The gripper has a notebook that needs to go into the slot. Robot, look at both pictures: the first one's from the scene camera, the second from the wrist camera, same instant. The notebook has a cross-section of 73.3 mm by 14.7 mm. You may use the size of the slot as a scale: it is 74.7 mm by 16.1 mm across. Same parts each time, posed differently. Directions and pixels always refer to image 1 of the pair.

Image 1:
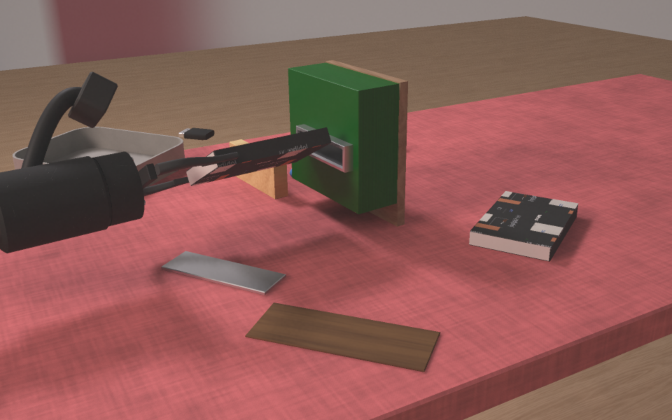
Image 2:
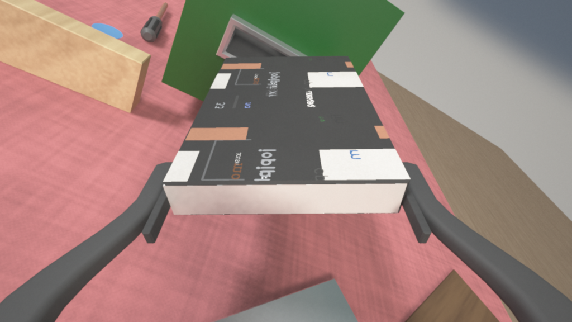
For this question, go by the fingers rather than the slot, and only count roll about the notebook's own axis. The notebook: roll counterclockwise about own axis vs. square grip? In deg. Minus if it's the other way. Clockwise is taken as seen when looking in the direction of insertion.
1
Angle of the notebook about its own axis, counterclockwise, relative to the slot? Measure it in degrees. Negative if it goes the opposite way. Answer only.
30
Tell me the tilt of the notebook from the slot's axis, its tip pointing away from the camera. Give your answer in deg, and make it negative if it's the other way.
0
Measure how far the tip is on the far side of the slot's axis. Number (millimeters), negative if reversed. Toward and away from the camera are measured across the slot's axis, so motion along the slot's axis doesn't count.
-2
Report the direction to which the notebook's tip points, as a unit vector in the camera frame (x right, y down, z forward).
[0.83, -0.23, 0.52]

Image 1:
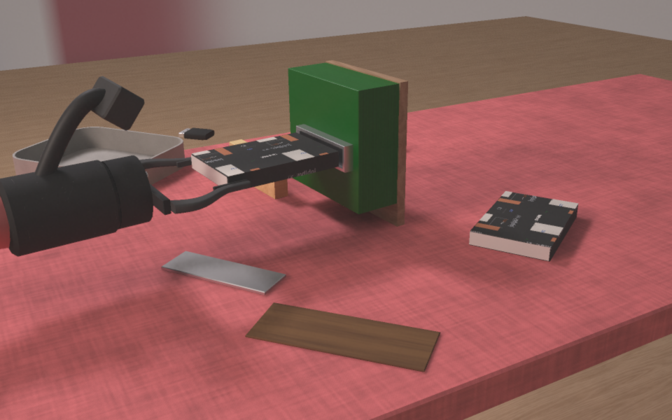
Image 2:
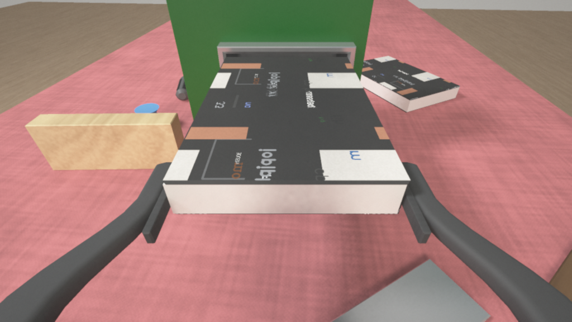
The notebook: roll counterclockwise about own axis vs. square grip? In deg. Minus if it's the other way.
0
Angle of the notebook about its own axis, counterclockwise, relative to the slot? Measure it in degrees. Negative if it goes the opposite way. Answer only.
0
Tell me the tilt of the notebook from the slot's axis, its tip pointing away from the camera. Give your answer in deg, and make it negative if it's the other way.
0
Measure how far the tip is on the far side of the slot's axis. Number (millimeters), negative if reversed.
0
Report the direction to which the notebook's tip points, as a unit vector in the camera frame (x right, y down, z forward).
[0.83, -0.23, 0.52]

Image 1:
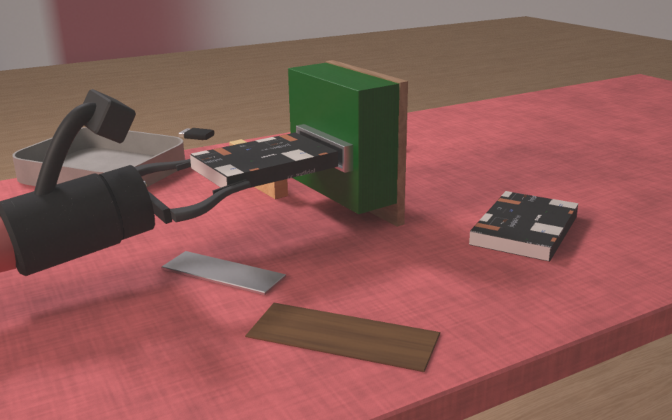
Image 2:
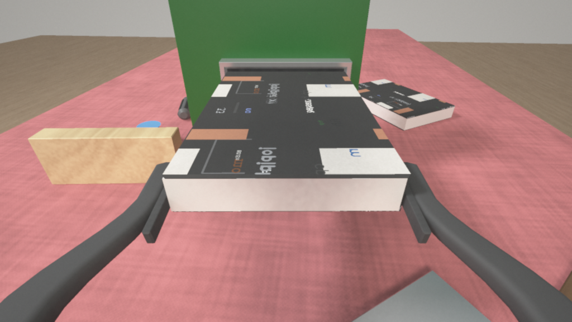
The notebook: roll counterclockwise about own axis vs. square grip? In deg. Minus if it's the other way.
0
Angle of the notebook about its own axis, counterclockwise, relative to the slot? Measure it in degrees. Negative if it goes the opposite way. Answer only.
0
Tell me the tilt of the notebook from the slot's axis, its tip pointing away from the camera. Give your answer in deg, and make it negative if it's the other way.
0
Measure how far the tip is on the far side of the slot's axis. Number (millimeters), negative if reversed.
0
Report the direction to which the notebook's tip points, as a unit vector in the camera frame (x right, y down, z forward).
[0.82, -0.23, 0.52]
